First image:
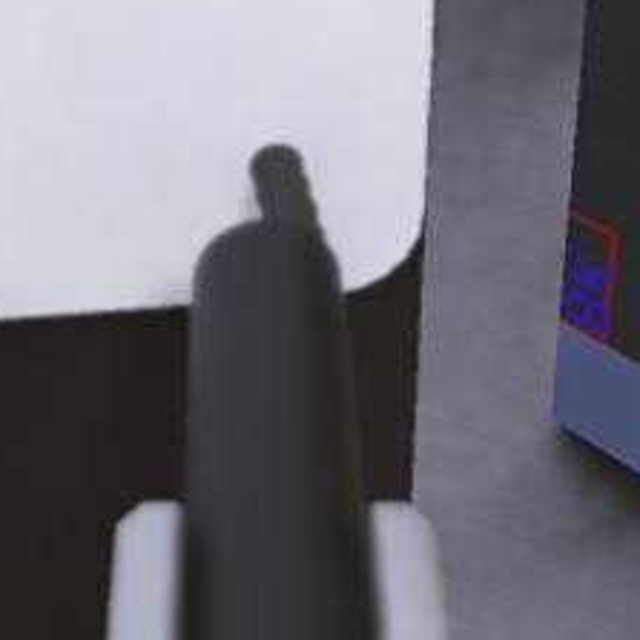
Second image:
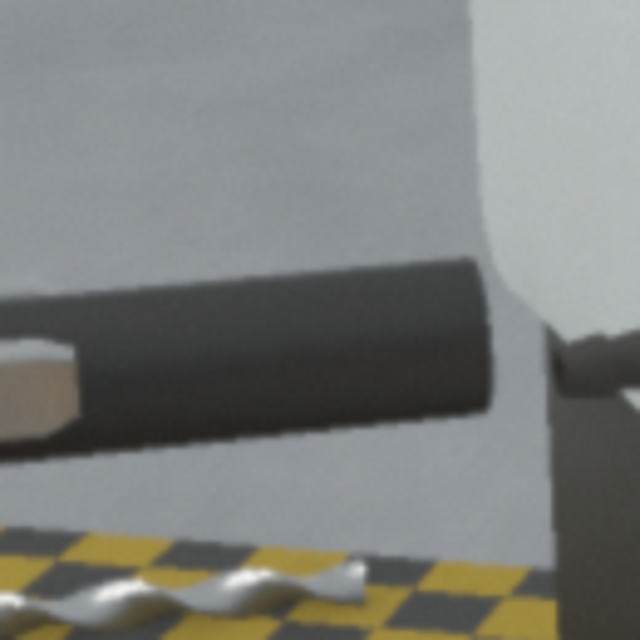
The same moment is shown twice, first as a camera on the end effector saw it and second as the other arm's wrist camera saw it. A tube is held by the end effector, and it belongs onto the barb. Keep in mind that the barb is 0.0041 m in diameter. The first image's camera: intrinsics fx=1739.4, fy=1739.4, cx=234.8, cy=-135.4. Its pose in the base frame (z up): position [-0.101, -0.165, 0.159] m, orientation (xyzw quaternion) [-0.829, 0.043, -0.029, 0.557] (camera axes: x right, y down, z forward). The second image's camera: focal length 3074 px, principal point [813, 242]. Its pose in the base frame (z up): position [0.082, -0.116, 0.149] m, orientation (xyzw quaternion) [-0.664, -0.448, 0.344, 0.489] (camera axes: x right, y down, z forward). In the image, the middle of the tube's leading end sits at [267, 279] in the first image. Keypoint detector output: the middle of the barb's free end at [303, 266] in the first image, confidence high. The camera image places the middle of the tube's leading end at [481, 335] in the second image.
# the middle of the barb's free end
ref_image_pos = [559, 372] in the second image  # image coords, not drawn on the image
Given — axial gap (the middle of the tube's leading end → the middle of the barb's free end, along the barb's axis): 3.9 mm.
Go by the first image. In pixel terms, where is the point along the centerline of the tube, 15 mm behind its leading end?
[271, 437]
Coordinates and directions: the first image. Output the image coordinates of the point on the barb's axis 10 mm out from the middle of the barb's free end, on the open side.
[329, 361]
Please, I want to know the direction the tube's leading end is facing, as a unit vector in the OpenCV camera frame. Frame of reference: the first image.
[0.00, -0.37, 0.93]
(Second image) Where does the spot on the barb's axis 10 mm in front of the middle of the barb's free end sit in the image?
[397, 396]
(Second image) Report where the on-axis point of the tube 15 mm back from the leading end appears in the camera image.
[229, 360]
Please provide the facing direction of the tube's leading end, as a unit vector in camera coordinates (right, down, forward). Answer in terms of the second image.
[0.96, -0.09, 0.25]
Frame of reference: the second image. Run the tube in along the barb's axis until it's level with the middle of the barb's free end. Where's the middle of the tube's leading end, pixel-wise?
[542, 326]
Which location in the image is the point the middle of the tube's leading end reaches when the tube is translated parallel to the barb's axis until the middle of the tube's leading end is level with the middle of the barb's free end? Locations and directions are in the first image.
[259, 245]
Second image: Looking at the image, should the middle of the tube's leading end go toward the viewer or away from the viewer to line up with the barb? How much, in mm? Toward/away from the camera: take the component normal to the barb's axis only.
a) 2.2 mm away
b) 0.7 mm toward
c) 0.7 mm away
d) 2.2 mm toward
d
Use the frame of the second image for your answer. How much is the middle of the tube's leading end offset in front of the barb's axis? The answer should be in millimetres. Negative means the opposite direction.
-2.2
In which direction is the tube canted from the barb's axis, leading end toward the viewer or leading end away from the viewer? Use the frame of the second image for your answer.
Toward
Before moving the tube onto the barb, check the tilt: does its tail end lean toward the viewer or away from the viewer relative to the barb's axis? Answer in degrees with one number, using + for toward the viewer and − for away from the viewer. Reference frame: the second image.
-7
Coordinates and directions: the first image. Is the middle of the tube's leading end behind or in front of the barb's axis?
In front
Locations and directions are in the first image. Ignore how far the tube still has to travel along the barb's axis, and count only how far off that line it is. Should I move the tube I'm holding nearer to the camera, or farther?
I should move it farther.
